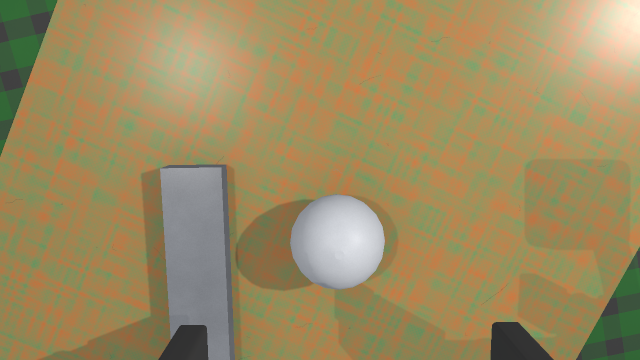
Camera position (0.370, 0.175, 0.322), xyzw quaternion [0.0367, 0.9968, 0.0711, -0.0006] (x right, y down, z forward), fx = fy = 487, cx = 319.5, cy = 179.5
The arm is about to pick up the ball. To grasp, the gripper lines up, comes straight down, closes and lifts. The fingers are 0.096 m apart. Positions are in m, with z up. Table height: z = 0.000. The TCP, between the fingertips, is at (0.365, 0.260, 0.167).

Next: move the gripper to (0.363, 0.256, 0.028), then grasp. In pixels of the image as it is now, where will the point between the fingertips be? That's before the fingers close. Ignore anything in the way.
(336, 240)

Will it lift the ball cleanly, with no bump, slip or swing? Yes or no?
Yes
